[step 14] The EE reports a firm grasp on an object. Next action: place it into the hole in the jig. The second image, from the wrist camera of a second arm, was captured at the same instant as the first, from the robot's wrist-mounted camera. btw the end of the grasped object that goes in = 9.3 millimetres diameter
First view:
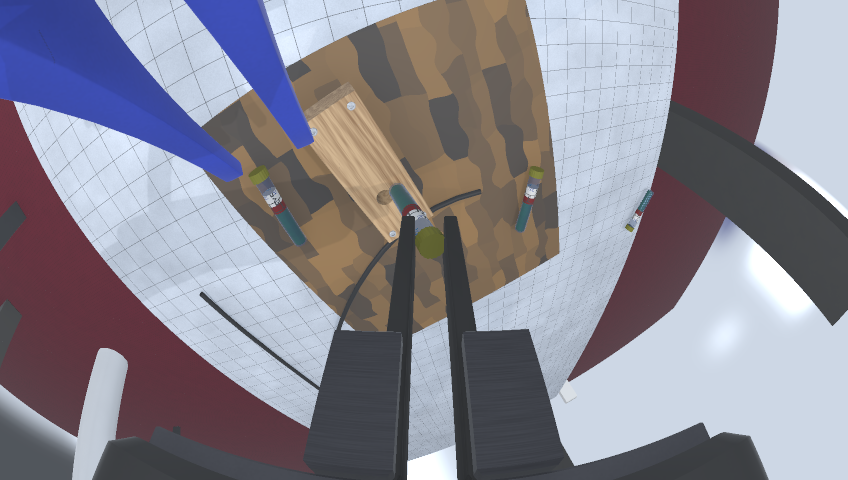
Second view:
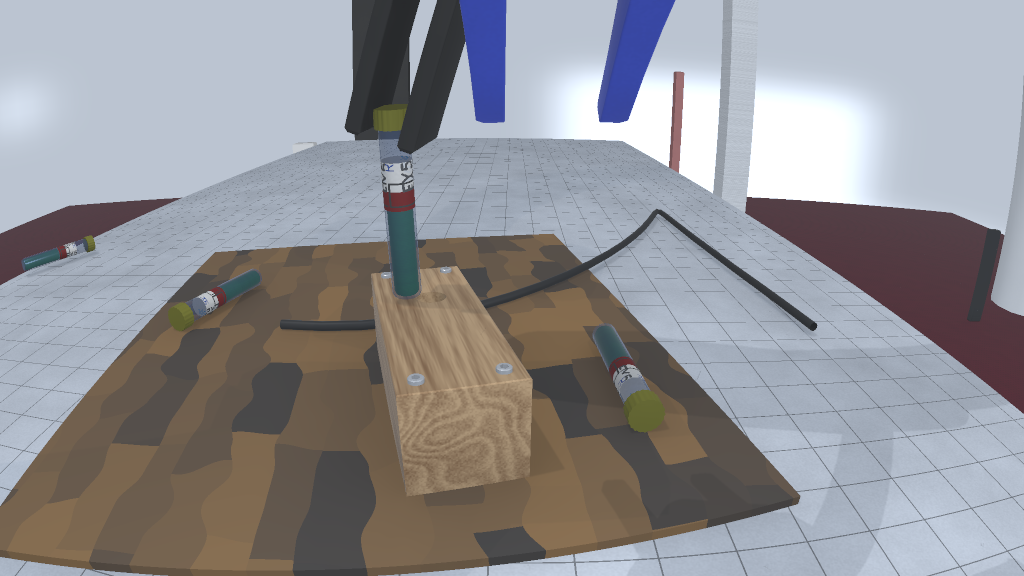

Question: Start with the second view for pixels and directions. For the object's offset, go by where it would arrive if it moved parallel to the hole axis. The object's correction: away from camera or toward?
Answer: Away from the camera.
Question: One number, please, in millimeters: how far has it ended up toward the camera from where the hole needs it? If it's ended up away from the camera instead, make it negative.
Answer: +2.5 mm
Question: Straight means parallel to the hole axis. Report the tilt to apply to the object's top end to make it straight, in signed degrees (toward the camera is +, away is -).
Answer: -6°
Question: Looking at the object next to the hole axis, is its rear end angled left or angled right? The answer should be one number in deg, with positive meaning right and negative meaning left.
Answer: -2
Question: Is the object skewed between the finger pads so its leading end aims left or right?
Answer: Right
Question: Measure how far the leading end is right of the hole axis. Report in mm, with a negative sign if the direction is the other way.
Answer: -7.7
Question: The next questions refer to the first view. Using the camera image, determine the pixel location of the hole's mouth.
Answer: x=385, y=197
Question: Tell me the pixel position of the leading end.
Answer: x=396, y=190
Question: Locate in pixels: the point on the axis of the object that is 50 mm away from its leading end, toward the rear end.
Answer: x=425, y=234
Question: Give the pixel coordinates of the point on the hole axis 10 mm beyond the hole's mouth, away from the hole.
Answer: x=389, y=206
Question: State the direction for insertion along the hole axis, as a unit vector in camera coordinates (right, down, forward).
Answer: [-0.33, -0.60, 0.73]
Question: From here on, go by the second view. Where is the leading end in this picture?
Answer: x=407, y=293
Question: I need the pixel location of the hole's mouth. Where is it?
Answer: x=431, y=297
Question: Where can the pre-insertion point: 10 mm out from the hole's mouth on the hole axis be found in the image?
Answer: x=430, y=268
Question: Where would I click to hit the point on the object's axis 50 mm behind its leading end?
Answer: x=394, y=138
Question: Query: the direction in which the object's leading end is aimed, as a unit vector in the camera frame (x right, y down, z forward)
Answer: [0.00, 0.89, 0.45]
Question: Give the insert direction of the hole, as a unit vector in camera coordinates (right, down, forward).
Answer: [-0.01, 0.94, 0.35]
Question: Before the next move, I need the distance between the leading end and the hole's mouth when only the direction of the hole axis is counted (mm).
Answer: 2.7 mm
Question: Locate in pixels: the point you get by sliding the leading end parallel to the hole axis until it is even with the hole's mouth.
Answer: x=407, y=301
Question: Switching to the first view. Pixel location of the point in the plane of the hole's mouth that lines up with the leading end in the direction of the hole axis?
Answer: x=395, y=187
